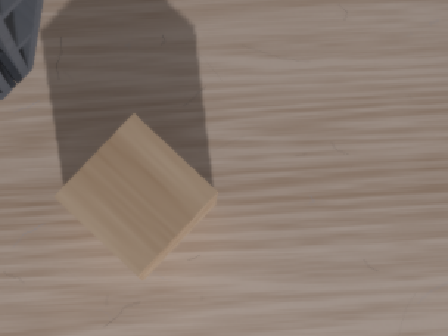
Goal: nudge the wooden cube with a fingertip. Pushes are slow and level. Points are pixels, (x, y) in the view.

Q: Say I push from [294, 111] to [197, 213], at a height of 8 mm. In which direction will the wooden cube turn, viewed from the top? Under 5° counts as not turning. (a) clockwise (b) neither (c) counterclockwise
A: a
